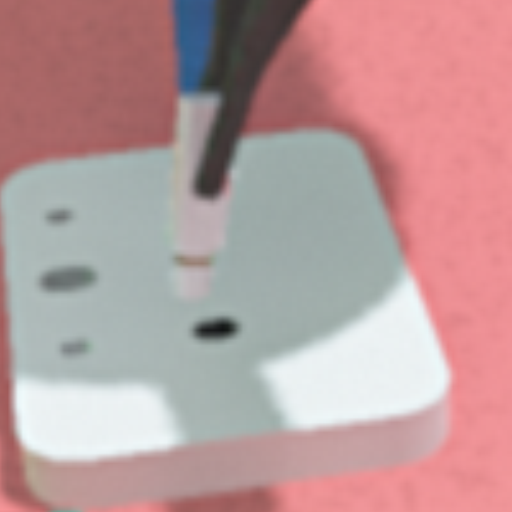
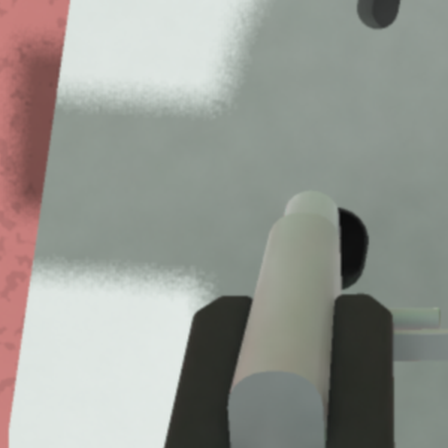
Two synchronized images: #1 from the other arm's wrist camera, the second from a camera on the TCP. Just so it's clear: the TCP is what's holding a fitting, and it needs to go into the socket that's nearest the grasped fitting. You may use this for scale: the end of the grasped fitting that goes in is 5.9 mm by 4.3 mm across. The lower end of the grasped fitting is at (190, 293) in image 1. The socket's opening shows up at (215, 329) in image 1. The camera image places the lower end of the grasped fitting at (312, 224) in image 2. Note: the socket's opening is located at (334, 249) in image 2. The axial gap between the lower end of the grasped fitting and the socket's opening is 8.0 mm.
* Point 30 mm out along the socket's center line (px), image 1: (200, 161)
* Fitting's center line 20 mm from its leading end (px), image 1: (203, 168)
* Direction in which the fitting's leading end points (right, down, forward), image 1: [-0.12, 0.89, 0.43]
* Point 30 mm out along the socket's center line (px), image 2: (239, 341)
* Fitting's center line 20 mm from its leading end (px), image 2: (292, 347)
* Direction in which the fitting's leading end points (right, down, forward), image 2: [0.01, -0.33, 0.94]
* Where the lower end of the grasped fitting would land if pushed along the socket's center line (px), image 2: (332, 208)
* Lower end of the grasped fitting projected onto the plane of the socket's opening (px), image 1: (194, 335)

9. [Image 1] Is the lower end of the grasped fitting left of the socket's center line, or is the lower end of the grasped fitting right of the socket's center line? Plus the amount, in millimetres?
3.4 mm left

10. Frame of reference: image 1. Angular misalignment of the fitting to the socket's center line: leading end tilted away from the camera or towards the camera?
Towards

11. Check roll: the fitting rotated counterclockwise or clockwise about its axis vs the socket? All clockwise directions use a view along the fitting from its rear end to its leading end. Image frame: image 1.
Counterclockwise

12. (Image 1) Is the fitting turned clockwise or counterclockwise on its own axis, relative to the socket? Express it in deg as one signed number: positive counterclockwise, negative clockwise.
10

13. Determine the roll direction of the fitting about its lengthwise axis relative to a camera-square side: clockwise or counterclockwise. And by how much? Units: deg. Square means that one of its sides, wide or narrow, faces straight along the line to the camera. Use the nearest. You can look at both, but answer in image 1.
Can't tell exactly from this view: probably between 8° clockwise and 46° counterclockwise. I'd look again from closer, or from another side.

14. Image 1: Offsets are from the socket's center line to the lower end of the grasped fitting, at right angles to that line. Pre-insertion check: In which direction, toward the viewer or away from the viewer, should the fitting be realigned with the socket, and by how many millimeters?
Away from the viewer, 1.1 mm

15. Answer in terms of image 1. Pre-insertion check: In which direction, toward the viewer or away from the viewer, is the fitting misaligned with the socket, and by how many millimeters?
Toward the viewer, 1.1 mm

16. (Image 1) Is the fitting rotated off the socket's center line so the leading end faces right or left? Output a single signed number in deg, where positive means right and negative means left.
-11

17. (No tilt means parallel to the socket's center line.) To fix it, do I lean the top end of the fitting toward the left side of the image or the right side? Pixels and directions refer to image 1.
Left side
